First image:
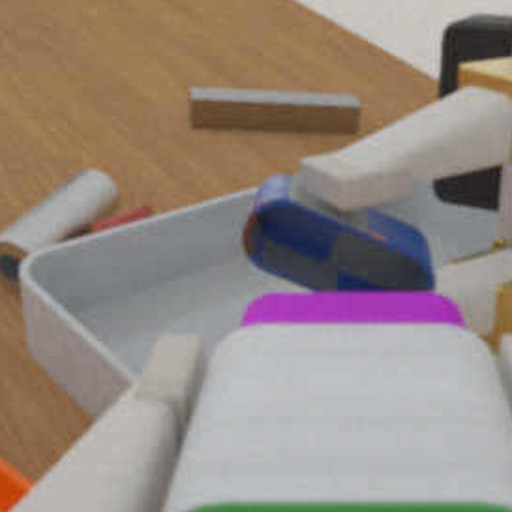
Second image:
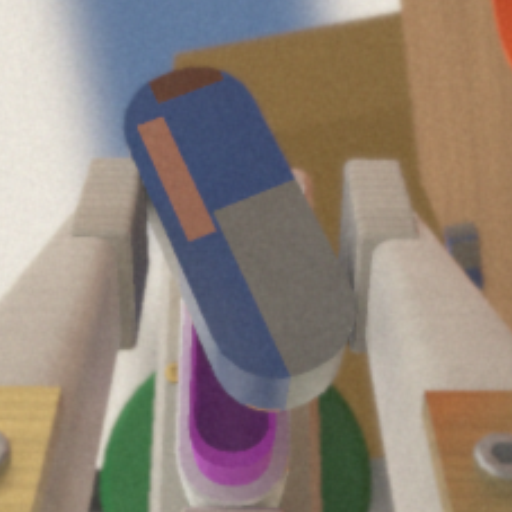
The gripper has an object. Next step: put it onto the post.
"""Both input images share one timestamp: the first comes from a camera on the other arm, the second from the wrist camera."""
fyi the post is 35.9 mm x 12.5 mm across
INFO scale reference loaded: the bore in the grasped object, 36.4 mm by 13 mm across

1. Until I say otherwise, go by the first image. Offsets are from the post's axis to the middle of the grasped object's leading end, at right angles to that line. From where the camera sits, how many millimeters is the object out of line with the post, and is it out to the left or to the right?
2 mm, to the left
